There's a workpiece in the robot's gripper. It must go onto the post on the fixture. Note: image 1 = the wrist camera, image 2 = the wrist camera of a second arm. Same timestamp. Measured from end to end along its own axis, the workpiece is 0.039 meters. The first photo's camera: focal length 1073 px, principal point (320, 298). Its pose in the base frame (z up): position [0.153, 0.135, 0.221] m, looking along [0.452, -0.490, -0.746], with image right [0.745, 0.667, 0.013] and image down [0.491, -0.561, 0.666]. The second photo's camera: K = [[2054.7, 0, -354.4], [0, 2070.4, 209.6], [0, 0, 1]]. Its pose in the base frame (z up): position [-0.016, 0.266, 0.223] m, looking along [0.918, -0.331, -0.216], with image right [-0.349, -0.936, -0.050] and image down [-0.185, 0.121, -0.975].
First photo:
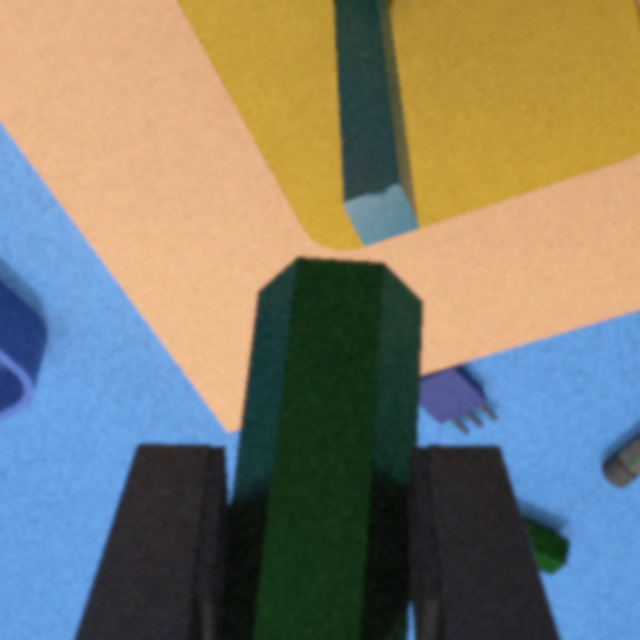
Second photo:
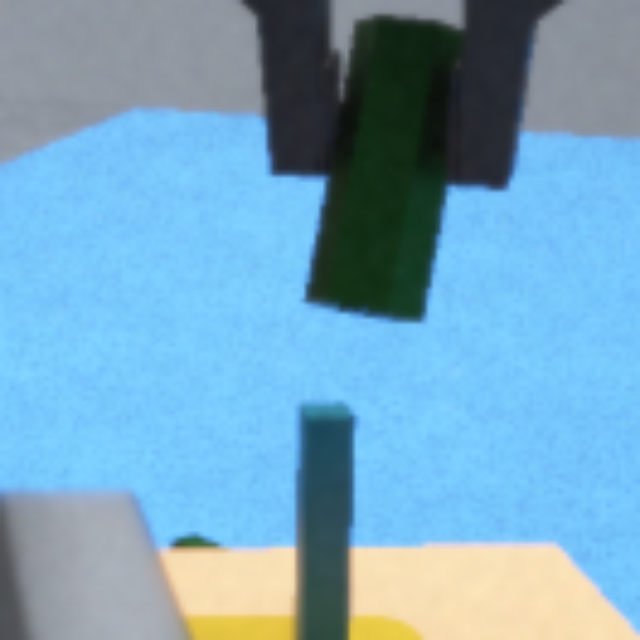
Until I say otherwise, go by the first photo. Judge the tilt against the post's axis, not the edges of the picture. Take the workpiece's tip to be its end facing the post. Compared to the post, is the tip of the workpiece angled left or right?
Right.
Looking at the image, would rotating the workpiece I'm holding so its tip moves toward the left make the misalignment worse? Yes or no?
No
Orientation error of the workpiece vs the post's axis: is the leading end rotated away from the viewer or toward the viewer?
Toward
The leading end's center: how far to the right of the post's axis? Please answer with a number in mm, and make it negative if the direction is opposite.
-4.5
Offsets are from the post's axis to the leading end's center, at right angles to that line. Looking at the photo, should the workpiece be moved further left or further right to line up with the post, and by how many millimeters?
Further right, 4.5 mm
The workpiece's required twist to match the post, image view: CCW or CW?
CCW
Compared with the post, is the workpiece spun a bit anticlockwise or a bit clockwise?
clockwise
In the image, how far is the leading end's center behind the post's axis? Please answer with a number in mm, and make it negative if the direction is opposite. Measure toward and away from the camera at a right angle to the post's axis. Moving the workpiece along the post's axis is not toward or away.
-2.4
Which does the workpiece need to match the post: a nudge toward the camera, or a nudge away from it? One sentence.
It needs a nudge away from the camera.
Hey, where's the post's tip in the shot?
(381, 216)
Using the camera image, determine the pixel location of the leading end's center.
(340, 293)
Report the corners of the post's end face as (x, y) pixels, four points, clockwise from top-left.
(341, 203), (399, 183), (420, 228), (364, 247)
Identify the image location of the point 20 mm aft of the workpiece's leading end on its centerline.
(322, 501)
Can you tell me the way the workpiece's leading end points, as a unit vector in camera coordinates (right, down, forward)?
[0.09, -0.88, 0.47]
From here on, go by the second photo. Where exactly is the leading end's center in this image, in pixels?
(362, 313)
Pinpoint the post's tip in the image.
(326, 409)
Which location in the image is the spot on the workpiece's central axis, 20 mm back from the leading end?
(389, 165)
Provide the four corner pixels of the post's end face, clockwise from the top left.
(297, 402), (344, 401), (356, 416), (308, 417)
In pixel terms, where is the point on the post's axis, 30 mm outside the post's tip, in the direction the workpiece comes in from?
(331, 193)
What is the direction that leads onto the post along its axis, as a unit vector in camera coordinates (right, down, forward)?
[0.05, 0.98, 0.22]
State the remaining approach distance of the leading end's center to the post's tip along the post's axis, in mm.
14.4 mm
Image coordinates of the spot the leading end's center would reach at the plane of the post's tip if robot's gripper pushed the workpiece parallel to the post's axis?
(359, 417)
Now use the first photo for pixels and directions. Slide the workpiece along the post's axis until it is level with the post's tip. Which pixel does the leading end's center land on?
(336, 201)
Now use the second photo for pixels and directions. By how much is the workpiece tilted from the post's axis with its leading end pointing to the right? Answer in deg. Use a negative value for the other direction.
-8.6
